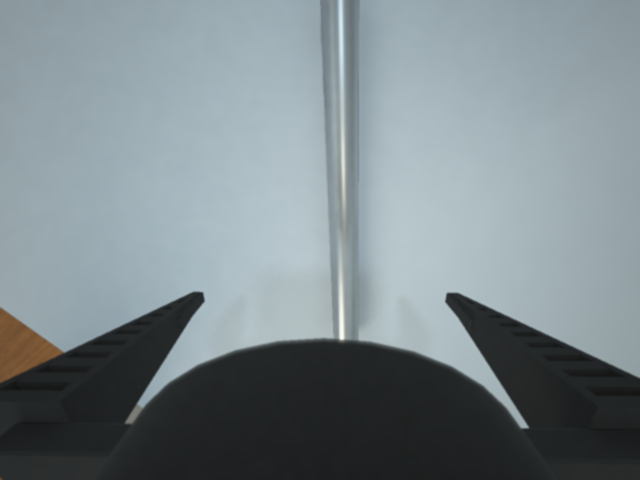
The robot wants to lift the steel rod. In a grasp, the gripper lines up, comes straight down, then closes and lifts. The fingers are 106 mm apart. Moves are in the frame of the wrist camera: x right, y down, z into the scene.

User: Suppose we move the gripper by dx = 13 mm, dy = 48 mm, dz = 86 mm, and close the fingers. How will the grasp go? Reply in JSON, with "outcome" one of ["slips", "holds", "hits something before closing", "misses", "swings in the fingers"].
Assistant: {"outcome": "swings in the fingers"}

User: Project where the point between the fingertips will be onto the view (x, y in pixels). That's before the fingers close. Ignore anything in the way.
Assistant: [338, 331]

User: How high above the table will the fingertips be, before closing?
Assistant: 10 mm

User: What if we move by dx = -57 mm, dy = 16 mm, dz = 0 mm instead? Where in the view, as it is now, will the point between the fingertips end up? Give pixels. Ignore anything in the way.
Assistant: [195, 332]
